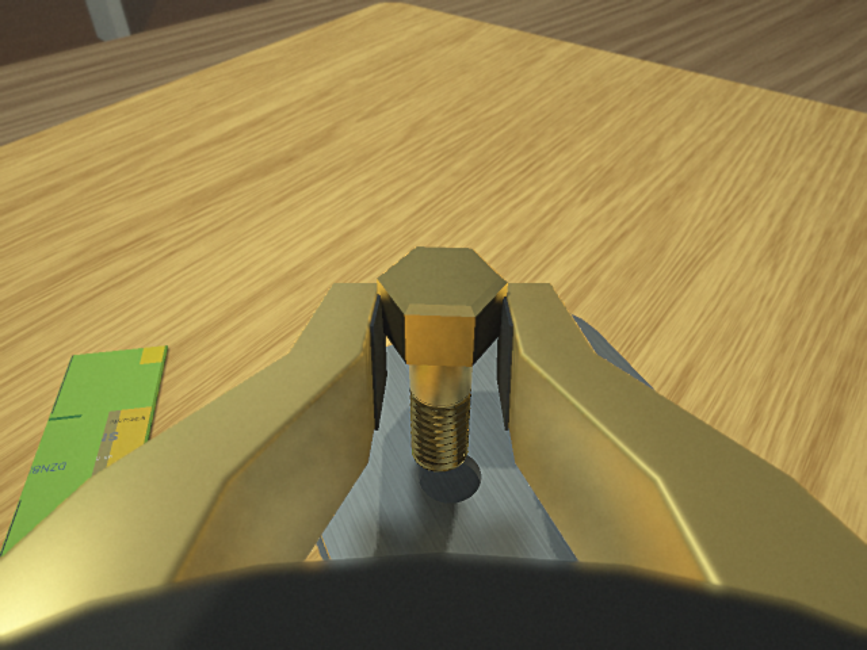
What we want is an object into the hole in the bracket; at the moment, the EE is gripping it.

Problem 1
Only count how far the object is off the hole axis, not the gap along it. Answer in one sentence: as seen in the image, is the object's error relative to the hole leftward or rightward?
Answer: Its error is leftward.
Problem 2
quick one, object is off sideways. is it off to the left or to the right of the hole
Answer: to the left
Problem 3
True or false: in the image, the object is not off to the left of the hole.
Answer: False
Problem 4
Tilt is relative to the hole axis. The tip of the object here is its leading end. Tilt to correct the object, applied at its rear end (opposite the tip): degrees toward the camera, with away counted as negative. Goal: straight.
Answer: 3°
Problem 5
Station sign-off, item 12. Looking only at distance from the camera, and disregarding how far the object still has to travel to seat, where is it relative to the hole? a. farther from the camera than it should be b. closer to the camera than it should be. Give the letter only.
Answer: a
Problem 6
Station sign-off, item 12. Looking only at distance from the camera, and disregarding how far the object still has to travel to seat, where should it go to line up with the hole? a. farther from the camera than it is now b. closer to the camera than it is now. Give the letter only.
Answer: b
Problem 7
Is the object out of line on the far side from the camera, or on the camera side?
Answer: On the far side from the camera, 4 mm.
